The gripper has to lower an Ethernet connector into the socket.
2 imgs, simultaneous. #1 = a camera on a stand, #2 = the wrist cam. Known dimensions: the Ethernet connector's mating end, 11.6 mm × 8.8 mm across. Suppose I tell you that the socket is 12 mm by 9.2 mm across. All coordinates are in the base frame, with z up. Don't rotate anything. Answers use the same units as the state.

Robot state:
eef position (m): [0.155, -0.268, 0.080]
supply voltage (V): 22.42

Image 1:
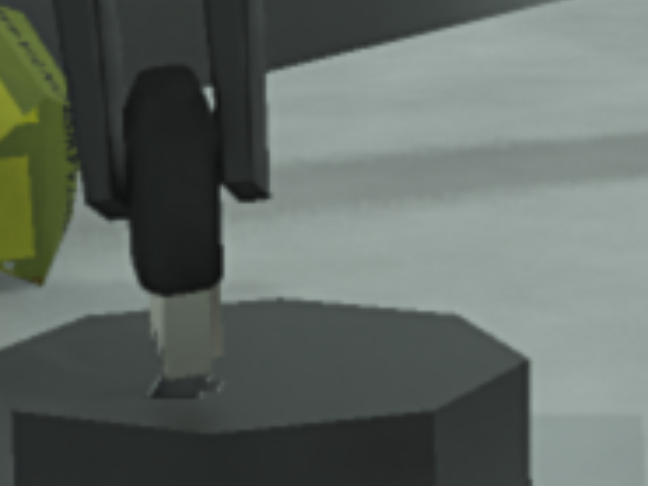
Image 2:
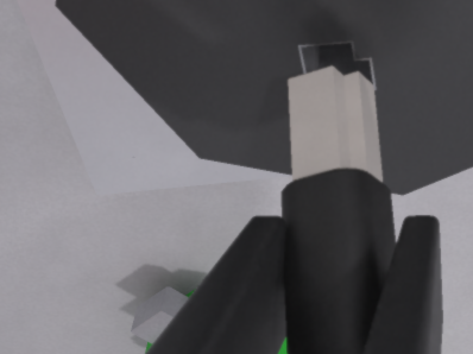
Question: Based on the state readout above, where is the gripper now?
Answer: [0.155, -0.268, 0.080]
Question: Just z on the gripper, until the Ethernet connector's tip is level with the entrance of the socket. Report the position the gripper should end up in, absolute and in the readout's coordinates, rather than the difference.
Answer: [0.155, -0.268, 0.076]
